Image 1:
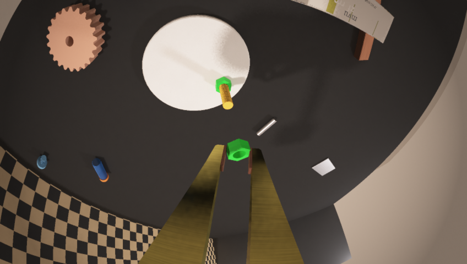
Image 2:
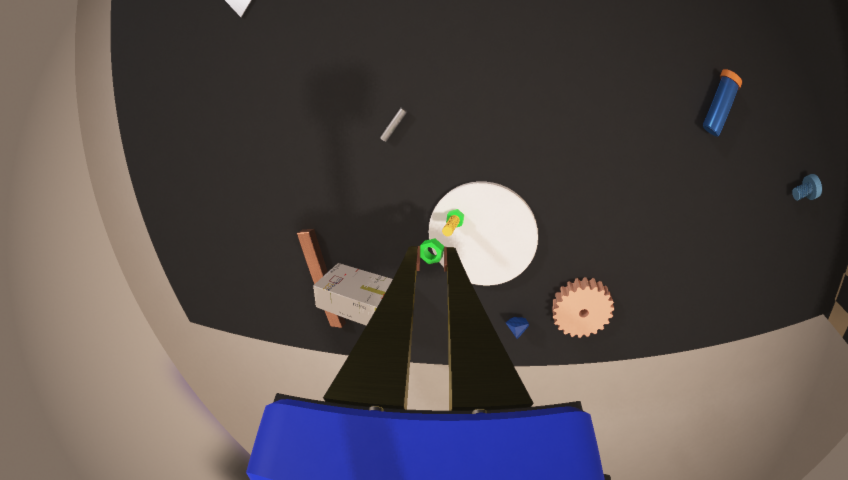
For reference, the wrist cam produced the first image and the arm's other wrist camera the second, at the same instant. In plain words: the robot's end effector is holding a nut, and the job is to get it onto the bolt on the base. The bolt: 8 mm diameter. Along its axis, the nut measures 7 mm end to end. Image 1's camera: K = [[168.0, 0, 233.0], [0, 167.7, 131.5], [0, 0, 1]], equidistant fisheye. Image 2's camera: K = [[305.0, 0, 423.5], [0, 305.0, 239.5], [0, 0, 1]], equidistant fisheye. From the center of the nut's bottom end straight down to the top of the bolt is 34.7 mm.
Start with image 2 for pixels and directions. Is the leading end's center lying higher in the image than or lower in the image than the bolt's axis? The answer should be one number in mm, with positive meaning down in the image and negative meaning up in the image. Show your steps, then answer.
Leading end at [433, 248], bolt at [447, 231]
Gap along the axis ≈ 34.7 mm
Pushed straight on, it lands at [447, 227]
Its miss has a component of 4.0 px up in the image
Scale that way ≈ 1.3 px/mm
Offset = 4.0 / 1.3 = 3.1 mm
Answer: -3.1
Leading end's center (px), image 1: [236, 145]
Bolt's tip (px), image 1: [228, 105]
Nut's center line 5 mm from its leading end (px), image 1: [238, 152]
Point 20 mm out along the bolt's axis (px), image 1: [232, 125]
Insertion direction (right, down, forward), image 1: [-0.18, -0.75, 0.63]
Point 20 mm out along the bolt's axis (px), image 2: [439, 243]
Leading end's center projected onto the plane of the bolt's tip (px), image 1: [228, 108]
